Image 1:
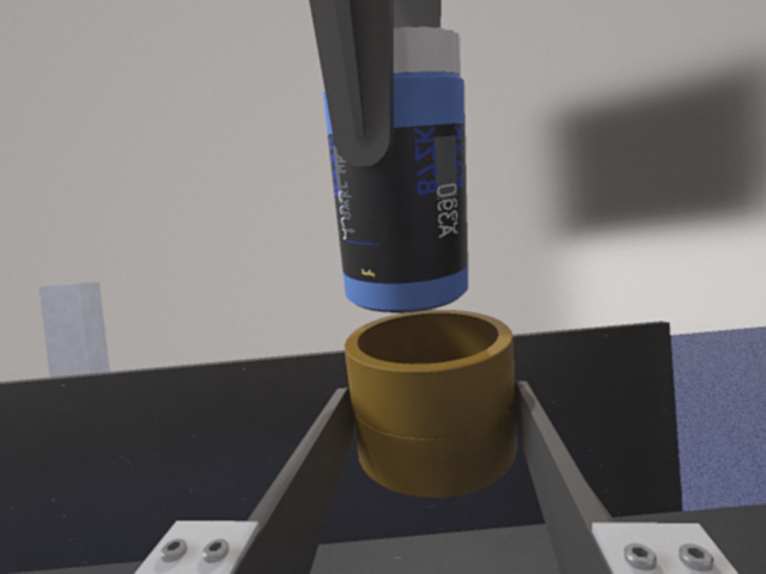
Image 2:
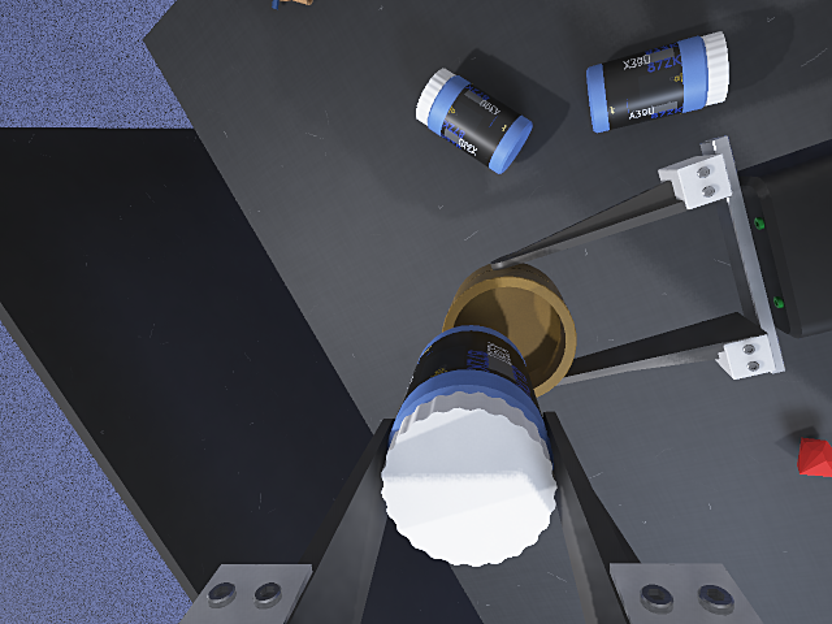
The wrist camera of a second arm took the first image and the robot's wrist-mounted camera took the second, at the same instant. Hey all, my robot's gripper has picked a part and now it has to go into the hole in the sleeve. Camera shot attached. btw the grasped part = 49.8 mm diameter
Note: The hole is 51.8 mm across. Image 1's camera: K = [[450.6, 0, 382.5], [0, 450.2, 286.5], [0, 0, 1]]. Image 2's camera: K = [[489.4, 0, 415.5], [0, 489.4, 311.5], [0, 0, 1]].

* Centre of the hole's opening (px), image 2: (507, 341)
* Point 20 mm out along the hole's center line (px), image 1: (422, 282)
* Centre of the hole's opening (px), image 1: (426, 334)
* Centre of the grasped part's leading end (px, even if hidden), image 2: (471, 378)
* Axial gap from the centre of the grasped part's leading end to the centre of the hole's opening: 11 mm

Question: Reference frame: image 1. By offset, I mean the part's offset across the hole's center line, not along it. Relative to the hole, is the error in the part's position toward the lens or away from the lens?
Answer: Away from the lens

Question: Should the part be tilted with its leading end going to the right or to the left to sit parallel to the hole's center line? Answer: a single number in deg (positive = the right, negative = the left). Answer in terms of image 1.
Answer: +1
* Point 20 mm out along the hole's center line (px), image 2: (507, 356)
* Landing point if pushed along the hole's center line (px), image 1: (409, 318)
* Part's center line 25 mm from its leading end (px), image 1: (402, 231)

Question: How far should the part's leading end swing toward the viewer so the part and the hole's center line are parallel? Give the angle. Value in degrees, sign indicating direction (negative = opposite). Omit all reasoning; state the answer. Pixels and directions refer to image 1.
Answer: +4

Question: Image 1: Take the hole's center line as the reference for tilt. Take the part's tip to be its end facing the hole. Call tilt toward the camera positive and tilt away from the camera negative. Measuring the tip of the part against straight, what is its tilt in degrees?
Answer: -4°
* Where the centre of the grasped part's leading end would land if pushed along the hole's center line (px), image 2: (472, 368)
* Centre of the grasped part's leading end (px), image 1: (406, 292)
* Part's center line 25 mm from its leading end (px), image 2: (470, 398)

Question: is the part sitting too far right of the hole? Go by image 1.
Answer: no

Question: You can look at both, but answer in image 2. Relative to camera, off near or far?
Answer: Far

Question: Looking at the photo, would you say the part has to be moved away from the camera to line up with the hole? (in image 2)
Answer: No

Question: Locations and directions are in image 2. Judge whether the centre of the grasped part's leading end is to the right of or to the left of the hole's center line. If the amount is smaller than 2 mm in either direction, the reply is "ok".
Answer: Left
